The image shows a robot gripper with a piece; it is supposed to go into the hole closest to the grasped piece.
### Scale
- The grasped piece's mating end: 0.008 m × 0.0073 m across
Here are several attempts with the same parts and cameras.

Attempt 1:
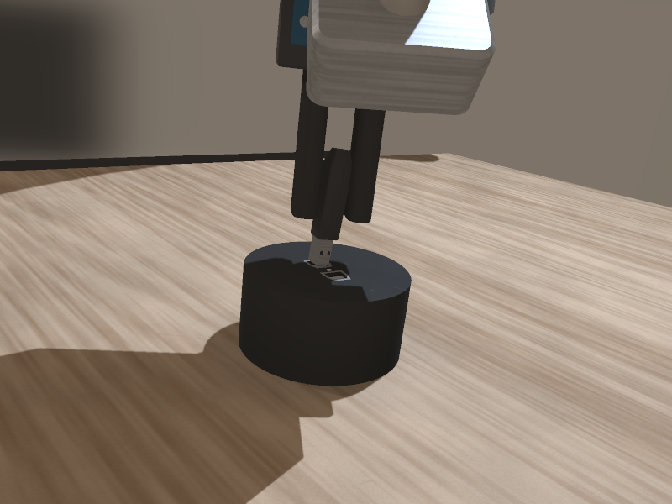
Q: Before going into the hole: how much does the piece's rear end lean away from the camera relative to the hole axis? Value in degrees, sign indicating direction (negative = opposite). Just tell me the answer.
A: 2

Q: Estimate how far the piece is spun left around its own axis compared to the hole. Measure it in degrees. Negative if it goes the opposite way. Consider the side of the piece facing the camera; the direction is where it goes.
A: 7

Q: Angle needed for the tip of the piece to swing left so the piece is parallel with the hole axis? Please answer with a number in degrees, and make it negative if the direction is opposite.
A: -4
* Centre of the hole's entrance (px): (319, 263)

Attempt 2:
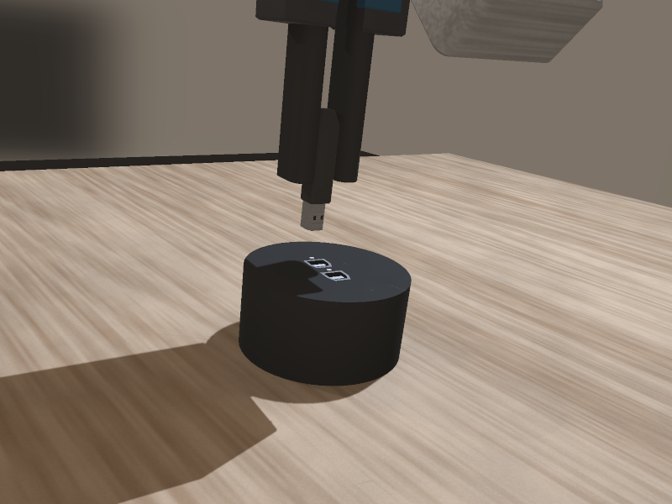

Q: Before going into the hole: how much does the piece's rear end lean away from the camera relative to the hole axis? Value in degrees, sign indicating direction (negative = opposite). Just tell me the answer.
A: 0

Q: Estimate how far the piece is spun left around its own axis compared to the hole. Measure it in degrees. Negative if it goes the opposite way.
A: -1

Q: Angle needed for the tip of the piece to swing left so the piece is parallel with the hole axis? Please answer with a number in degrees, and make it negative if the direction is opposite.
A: 0
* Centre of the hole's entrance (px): (319, 263)
